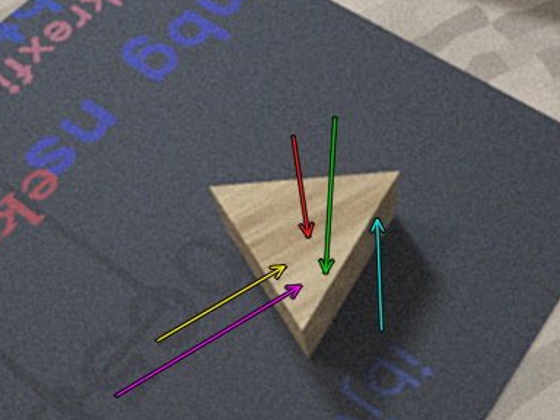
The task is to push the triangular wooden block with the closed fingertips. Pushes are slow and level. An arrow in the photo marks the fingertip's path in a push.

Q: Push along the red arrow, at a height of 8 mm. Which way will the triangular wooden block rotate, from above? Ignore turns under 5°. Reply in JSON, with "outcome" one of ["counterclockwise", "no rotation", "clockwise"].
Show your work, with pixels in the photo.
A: The push goes from [293, 136] to [308, 235].
In the photo, it goes mostly down.
The center of mass is at [307, 246]. Projected to the push's height, it's at [308, 253].
The push's line passes through the center of mass.
Pushing down, through the center of mass, slides it with almost no turn.
Answer: {"outcome": "no rotation"}
